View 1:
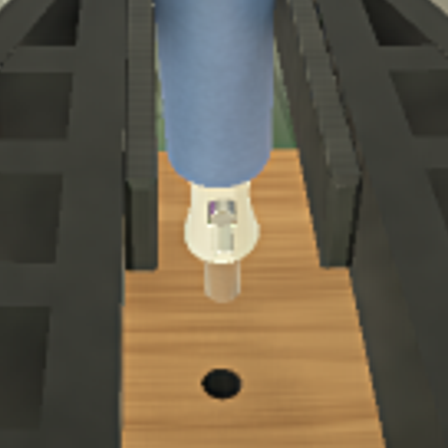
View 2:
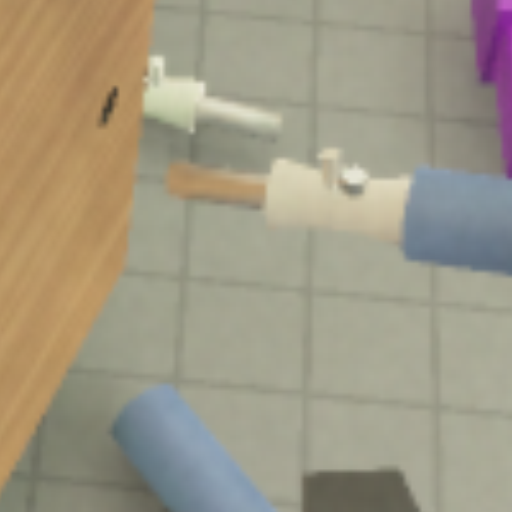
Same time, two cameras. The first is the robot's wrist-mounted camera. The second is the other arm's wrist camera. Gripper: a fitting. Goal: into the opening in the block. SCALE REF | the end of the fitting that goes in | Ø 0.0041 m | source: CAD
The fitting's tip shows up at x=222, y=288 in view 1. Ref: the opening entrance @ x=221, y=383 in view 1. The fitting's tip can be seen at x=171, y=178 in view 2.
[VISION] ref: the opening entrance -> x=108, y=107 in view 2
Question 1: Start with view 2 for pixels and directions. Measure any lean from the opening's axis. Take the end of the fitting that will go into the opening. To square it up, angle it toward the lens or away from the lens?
Toward the lens

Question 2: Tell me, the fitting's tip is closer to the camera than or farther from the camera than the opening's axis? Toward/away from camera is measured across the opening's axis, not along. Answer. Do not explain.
farther

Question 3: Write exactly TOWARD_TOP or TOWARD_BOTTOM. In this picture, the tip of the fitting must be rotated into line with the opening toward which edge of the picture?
TOWARD_TOP

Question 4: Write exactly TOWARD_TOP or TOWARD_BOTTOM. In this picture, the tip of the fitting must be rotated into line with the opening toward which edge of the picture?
TOWARD_TOP

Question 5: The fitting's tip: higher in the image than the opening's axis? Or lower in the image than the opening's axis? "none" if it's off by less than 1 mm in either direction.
lower
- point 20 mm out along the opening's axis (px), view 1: x=231, y=261
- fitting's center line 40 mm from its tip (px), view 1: x=216, y=57
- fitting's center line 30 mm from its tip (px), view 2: x=440, y=217
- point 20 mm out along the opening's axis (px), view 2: x=280, y=170
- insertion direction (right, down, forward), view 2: [-0.91, -0.34, 0.23]
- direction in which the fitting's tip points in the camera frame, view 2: [-0.92, -0.14, 0.36]
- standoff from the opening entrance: 0.0081 m
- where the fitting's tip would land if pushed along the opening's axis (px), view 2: x=103, y=153
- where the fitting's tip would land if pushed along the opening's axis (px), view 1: x=219, y=334
